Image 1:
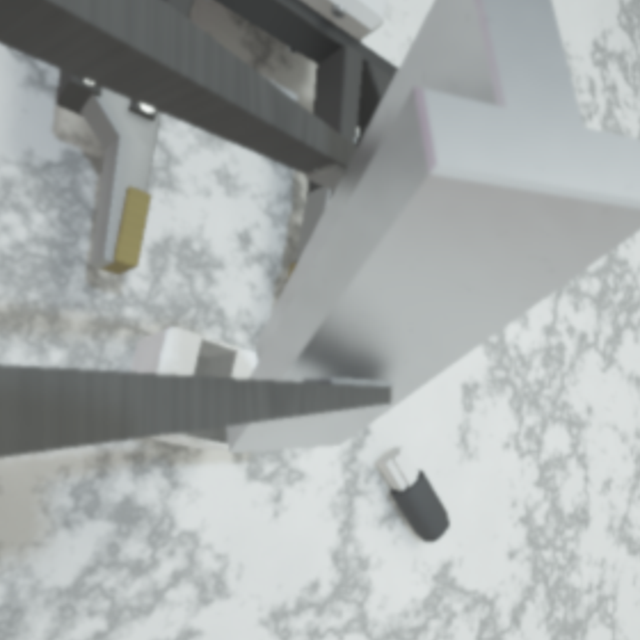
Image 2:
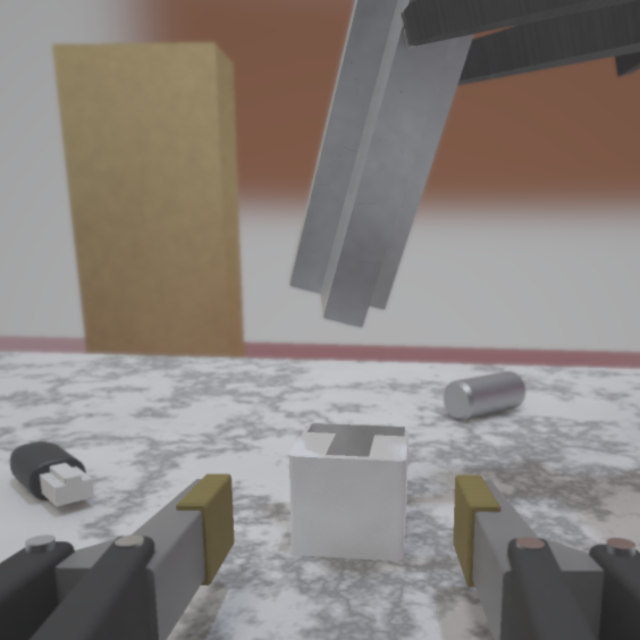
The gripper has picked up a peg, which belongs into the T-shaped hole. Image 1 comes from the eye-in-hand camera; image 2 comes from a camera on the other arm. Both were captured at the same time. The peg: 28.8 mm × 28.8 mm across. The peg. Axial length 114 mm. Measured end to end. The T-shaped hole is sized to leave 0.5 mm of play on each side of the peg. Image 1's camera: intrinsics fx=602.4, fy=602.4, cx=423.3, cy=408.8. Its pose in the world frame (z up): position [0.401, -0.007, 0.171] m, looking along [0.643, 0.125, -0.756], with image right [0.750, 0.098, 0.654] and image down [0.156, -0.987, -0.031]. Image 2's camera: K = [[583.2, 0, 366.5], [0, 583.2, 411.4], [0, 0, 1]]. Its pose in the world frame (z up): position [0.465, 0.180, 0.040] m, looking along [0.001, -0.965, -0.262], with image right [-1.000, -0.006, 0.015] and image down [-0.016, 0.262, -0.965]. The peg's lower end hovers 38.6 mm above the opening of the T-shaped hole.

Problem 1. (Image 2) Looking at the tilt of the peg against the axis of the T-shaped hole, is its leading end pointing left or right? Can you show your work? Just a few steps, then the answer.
Leading end at [338, 306]
50 mm back along its center line: [392, 116]
If it were straight, that would be at [339, 112]
The difference has a component of 52.0 px right
At about 3.95 px/mm, that's 52.0 / 3.95 = 13.2 mm
Its rear end leans asin(13.2 / 50) = 15° that way, so its leading end points left
Answer: left
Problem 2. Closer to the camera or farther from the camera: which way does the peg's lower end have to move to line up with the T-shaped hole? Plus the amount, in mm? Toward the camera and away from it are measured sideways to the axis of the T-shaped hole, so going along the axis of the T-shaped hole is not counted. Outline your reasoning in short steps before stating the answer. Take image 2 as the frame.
Image 2: leading end at [338, 306], T-shaped hole at [353, 439]
Image 1: leading end at [280, 396], T-shaped hole at [209, 390]
Let g be the gap along the axis, d the offset away from image 2's camera, and s the offset to the right in image 2
s ≈ -4.4 mm
In image 2 it looks 37.6 mm out along the axis: 0.95 g + 0.31 d = 37.6
In image 1 it looks 4.1 mm across the axis (down is positive): 0.96 d - 0.27 s = 4.1
Solving: g = 38.6 mm, d = 3.0 mm
Answer: closer, 3.0 mm
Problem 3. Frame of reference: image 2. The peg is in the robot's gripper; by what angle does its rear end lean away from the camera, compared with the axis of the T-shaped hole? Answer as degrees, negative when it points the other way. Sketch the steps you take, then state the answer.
If it were straight, the peg would be seen about 85° from end-on
It's seen about 72° from end-on
Its rear end leans 85 - 72 = 13° closer to the camera, so its leading end points farther from the camera
Answer: -13
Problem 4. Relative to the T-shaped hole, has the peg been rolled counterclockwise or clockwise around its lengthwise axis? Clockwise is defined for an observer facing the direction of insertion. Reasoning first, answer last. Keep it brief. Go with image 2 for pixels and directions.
Across its leading end, its midline runs from [290, 294] to [385, 317]
Matched to the T-shaped hole, that would run from [292, 290] to [385, 321]
So it's rolled about 14° counterclockwise
Answer: counterclockwise
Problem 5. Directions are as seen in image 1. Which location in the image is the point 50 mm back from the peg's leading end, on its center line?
[339, 320]
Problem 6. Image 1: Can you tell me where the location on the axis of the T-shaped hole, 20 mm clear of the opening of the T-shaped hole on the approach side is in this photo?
[236, 387]
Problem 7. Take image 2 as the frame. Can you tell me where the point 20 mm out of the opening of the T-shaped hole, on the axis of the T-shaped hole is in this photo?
[353, 372]
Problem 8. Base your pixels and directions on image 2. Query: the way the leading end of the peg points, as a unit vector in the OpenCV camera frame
[-0.28, 0.85, 0.45]
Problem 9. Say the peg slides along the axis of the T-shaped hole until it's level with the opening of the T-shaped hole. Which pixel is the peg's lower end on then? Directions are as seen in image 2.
[338, 436]
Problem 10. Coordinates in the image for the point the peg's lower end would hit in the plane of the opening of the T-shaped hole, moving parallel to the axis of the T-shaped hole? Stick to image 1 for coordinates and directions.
[222, 402]
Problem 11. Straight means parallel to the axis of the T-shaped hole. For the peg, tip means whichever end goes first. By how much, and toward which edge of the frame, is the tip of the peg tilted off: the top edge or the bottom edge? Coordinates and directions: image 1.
16° toward the bottom edge
